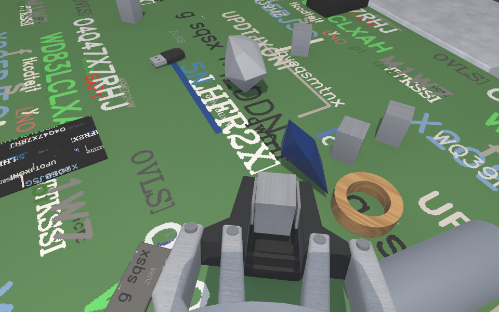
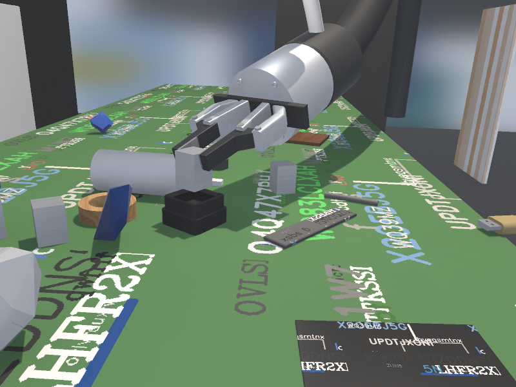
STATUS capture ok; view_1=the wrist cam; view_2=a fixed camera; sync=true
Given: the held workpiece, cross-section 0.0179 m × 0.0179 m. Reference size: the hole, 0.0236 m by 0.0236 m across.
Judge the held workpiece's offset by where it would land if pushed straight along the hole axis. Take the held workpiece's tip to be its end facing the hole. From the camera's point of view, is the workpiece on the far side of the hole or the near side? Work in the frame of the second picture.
The near side
